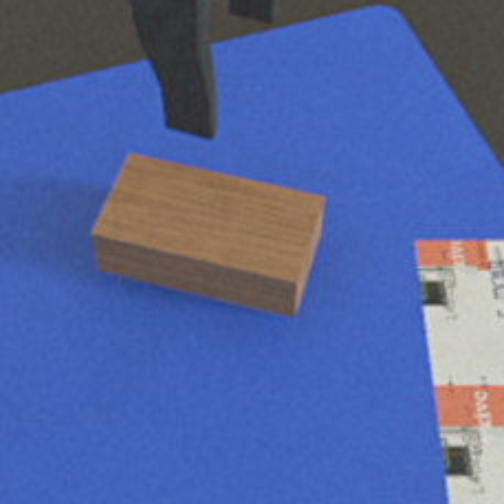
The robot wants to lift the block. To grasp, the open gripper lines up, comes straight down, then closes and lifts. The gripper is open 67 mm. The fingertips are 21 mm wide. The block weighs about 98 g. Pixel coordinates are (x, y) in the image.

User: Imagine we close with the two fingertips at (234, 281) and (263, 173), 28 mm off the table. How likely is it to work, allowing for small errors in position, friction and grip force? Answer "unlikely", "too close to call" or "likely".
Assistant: likely
